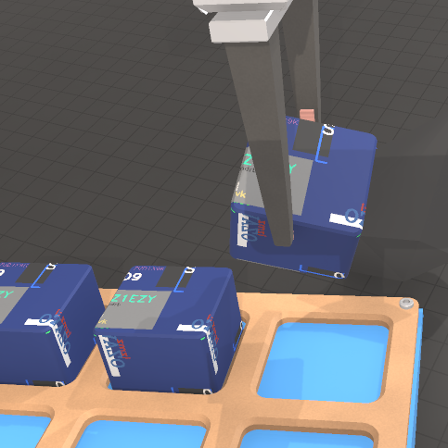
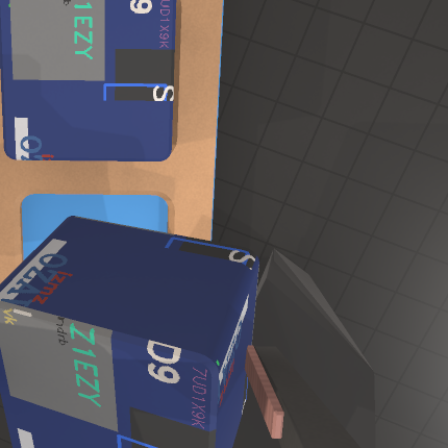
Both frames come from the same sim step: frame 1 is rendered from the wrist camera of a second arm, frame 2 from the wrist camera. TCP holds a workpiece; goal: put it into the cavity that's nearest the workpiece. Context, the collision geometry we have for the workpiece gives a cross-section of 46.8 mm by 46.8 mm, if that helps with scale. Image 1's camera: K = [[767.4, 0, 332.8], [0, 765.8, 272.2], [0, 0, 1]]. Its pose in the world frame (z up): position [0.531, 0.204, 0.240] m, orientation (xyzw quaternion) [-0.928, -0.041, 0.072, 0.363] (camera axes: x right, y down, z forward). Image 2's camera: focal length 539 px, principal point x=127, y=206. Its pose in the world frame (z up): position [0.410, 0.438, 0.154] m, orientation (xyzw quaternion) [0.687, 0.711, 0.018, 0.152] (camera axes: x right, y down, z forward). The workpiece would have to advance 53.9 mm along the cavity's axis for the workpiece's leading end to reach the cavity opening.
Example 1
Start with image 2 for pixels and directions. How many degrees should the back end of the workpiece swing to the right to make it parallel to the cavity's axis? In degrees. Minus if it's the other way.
23
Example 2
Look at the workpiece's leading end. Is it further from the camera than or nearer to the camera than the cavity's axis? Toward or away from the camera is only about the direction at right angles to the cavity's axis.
nearer
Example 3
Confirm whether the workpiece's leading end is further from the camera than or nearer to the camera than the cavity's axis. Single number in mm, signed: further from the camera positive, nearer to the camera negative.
-10
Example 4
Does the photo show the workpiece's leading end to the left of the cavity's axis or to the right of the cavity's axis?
right
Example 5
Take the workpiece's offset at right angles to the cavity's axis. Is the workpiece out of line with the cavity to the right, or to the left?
right
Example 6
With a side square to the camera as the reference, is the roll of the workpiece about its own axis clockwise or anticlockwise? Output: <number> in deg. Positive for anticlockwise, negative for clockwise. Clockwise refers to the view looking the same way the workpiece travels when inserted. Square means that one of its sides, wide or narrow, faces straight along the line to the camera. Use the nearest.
23
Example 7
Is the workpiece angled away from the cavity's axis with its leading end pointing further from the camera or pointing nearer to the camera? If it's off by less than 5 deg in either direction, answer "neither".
nearer
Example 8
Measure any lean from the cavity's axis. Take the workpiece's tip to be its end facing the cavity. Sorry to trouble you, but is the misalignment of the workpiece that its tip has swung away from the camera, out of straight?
No
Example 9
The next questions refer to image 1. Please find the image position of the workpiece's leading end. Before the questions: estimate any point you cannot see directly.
x=298, y=220
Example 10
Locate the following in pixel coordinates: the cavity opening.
x=324, y=353
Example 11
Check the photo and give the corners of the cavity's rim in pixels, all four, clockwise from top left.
x=278, y=313, x=390, y=317, x=378, y=400, x=252, y=393
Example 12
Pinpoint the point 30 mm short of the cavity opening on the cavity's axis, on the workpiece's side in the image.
x=318, y=297
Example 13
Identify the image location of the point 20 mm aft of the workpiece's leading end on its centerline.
x=303, y=192
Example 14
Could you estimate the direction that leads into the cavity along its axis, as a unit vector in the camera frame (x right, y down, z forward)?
[0.08, 0.81, 0.59]
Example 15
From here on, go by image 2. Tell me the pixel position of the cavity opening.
x=94, y=267
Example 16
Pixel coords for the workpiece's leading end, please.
x=157, y=309
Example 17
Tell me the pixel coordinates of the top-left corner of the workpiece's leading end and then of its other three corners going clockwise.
x=68, y=215, x=256, y=250, x=243, y=400, x=83, y=354
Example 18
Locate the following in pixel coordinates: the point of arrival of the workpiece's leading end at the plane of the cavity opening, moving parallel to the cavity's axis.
x=149, y=242
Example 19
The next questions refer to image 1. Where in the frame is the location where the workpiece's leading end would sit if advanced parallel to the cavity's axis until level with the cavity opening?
x=310, y=323
